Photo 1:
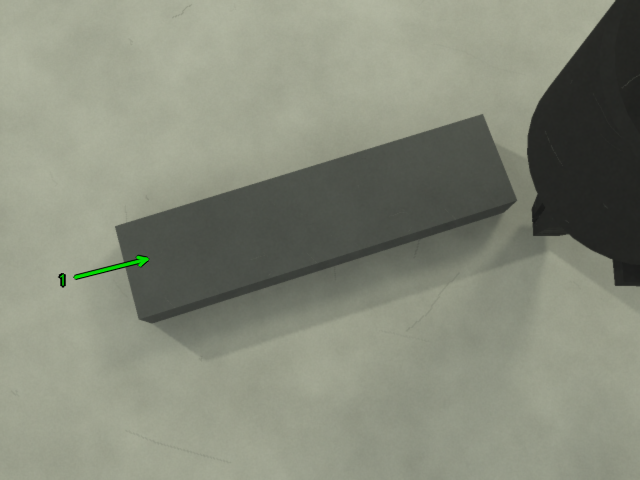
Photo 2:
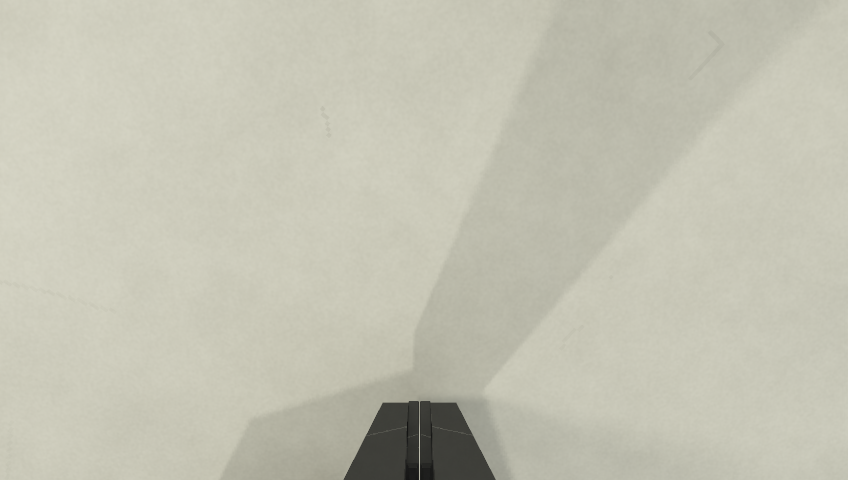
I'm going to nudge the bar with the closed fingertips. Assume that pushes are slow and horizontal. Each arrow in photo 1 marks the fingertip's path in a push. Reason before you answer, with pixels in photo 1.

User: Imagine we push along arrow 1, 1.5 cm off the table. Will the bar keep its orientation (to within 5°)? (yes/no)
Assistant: Center of mass: (316, 219)
Path: (75, 277) to (146, 259)
The line of the push goes through the center of mass.
That leaves almost no lever to turn it.
Answer: yes
